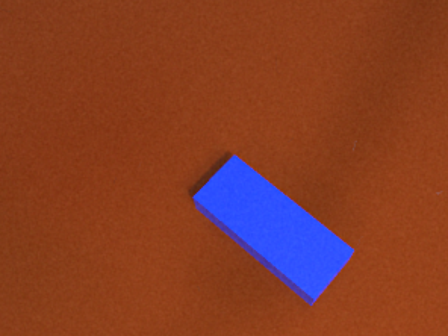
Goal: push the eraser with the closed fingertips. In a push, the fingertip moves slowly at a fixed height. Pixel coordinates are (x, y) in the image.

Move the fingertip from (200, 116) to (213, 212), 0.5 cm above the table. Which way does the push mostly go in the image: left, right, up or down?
down

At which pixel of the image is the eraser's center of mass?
(271, 228)

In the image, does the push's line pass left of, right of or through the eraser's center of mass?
Left of it

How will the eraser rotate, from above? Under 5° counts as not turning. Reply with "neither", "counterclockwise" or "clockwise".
counterclockwise
